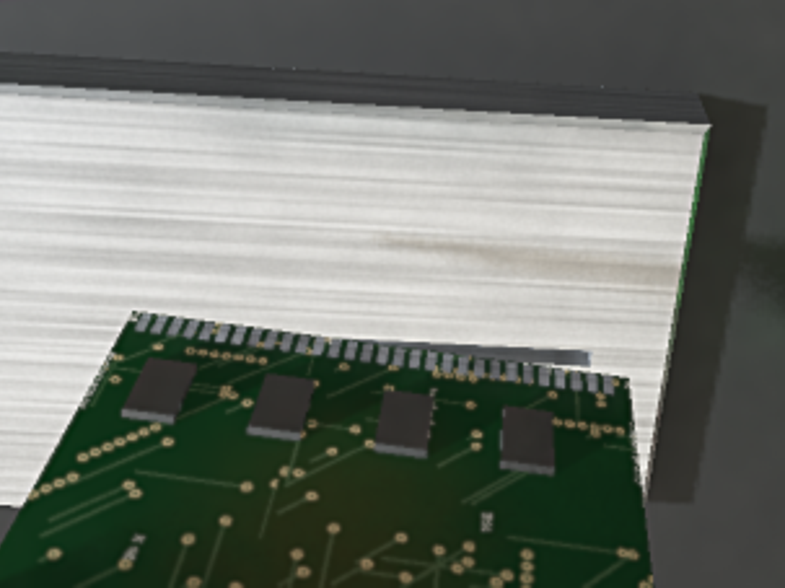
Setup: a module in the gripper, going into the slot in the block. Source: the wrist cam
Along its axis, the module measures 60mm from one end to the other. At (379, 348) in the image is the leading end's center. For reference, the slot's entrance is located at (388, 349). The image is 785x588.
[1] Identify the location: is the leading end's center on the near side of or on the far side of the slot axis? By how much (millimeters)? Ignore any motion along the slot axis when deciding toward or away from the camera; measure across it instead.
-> Near side, 25 mm
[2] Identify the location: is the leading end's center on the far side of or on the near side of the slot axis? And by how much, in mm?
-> Near side, 25 mm
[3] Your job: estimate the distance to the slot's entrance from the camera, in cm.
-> 19.4 cm
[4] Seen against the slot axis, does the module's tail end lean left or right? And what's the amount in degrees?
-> Left, 4.5°
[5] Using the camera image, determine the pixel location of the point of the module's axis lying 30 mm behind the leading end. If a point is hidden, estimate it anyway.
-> (341, 528)
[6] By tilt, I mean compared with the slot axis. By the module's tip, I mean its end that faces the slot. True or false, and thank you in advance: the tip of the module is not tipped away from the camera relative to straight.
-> False
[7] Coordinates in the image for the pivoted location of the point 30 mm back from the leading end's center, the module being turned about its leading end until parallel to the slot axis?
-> (363, 546)
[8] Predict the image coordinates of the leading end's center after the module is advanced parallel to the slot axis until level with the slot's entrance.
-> (390, 212)
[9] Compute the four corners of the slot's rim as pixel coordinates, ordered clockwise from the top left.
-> (183, 331), (592, 351), (589, 367), (184, 347)
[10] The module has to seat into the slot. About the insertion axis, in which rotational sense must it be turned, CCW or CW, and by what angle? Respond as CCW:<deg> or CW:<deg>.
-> CCW:2.3
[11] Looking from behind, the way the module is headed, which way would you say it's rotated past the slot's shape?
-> Clockwise.
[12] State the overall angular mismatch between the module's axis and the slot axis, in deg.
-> 5.9°
